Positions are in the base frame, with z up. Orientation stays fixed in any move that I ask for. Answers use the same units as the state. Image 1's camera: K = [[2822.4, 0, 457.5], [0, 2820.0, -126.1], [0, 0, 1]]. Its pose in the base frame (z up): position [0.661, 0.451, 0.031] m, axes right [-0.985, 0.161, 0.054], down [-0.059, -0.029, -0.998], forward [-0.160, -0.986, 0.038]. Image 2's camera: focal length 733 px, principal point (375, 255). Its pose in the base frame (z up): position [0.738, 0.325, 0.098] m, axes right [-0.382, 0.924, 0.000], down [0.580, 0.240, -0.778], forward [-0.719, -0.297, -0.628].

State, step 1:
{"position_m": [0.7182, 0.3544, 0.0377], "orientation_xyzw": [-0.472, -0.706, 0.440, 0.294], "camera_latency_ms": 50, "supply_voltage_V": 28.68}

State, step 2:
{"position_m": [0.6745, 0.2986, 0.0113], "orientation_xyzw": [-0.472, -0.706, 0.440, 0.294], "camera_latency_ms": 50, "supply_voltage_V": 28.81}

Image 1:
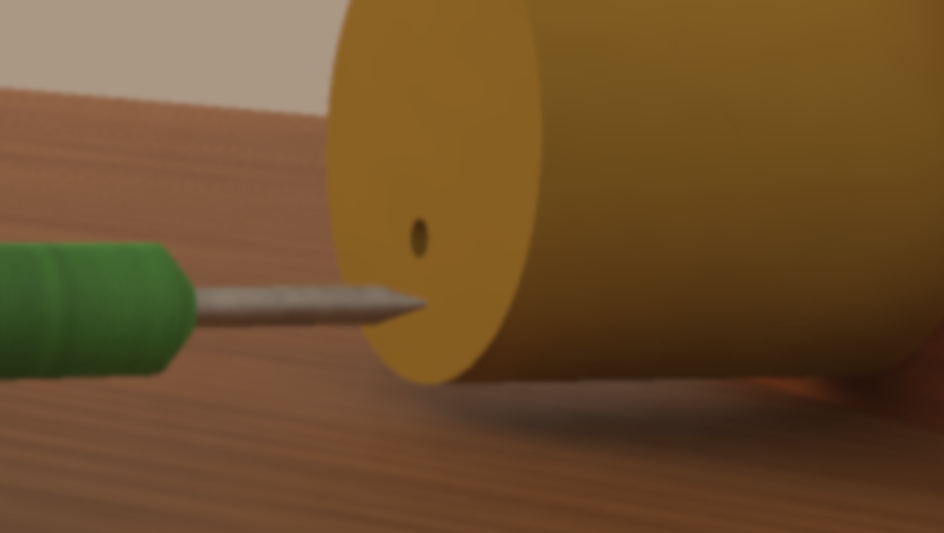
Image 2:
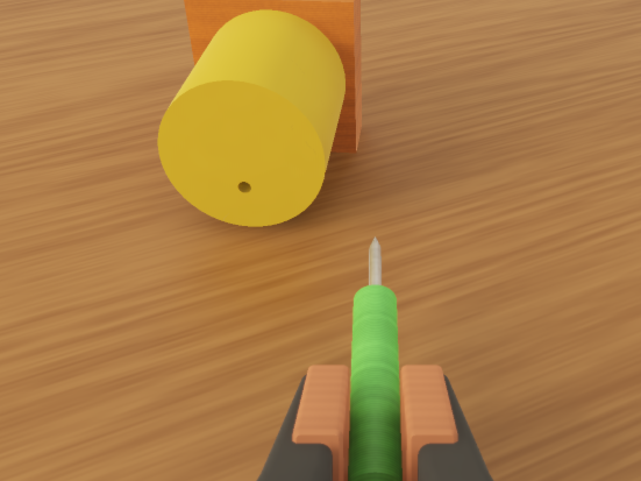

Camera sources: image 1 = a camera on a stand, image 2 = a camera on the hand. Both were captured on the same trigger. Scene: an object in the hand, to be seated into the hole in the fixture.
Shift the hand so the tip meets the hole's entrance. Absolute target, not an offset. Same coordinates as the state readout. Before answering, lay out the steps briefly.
Now at [0.6745, 0.2986, 0.0113]
Move by [-0.0043, -0.0315, 0.0010]
x: 0.6745 - 0.0043 = 0.6702
y: 0.2986 - 0.0315 = 0.2671
z: 0.0113 + 0.0010 = 0.0123
=> [0.6702, 0.2671, 0.0123]

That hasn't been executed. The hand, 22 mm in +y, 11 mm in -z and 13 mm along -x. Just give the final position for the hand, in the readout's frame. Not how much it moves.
[0.6615, 0.3206, 0.0003]

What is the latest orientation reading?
[-0.472, -0.706, 0.440, 0.294]
